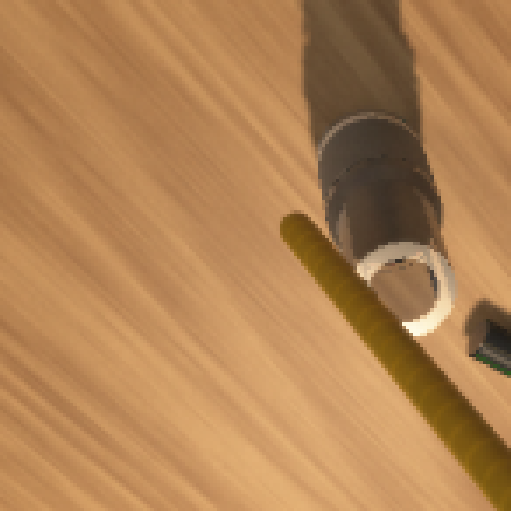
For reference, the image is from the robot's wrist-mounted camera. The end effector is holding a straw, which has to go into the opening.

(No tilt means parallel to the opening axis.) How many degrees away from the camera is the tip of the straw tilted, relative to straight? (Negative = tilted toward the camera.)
4°

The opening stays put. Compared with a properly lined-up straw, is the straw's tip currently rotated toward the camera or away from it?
The tip is rotated 4° away from the camera.

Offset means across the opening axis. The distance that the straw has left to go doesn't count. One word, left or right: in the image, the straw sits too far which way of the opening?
left

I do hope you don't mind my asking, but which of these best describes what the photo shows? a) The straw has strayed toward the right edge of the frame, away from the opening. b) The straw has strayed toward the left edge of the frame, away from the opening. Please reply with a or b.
b

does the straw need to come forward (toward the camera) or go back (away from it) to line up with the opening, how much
back, 16.9 mm

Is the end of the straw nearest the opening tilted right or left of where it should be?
left

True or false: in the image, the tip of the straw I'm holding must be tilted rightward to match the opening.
True

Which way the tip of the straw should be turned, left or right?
It should be turned to the right.
